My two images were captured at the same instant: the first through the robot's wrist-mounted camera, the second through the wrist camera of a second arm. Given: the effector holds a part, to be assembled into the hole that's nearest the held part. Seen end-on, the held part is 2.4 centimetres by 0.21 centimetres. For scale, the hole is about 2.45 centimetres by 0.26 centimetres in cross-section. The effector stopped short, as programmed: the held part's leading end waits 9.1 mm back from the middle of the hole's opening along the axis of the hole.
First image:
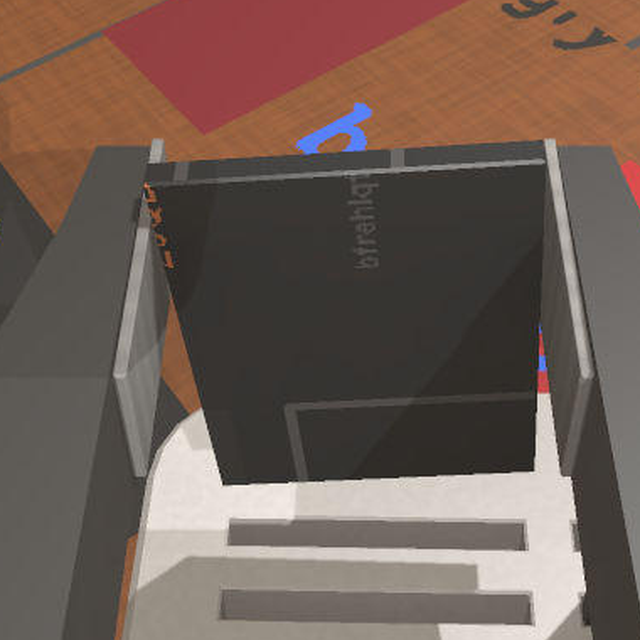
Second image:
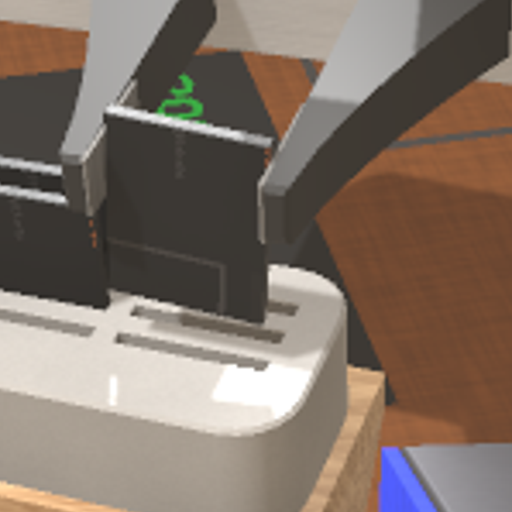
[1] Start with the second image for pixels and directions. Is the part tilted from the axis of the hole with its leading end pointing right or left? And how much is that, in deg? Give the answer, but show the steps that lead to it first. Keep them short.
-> Leading end at (186, 304)
30 mm back along its center line: (188, 137)
If it were straight, that would be at (172, 134)
The difference has a component of 16.3 px right
At about 7.33 px/mm, that's 16.3 / 7.33 = 2.2 mm
Its rear end leans asin(2.2 / 30) = 4° that way, so its leading end points left
=> Left, 4 degrees
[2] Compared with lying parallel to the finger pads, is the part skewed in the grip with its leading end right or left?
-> Left
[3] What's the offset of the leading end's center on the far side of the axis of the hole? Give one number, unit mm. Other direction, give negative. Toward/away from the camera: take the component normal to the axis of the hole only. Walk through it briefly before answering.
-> The second image: leading end at (186, 304), hole at (191, 350)
The first image: leading end at (377, 468), hole at (376, 532)
Let g be the gap along the axis, d the offset away from the second image's camera, and s the offset to the right in the second image
s ≈ 0.0 mm
In the second image it looks 6.9 mm out along the axis: 0.76 g + 0.65 d = 6.9
In the first image it looks 4.8 mm out along the axis: 0.53 g - 0.77 d - 0.36 s = 4.8
Solving: g = 9.1 mm, d = 0.0 mm
=> 0.0
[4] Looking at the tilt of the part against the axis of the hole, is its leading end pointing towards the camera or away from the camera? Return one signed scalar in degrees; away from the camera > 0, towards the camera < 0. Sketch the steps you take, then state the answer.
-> If it were straight, the part would be seen about 51° from end-on
It's seen about 49° from end-on
Its rear end leans 51 - 49 = 2° towards the camera, so its leading end points away from the camera
=> 2
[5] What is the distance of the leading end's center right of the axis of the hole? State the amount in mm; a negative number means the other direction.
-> 0.0
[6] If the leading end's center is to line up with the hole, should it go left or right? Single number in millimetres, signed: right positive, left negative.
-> 0.0
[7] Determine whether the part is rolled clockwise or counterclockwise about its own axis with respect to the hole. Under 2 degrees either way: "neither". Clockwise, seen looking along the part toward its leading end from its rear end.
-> neither
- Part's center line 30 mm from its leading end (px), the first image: (345, 185)
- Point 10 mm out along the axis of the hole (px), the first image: (377, 462)
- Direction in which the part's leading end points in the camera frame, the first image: [0.08, 0.69, 0.72]
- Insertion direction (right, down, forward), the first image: [0.00, 0.70, 0.71]
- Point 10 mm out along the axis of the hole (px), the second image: (186, 299)
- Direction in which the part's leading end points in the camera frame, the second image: [0.03, 0.68, 0.73]
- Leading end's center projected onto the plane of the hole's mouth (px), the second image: (191, 350)
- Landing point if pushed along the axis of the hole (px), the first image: (376, 532)
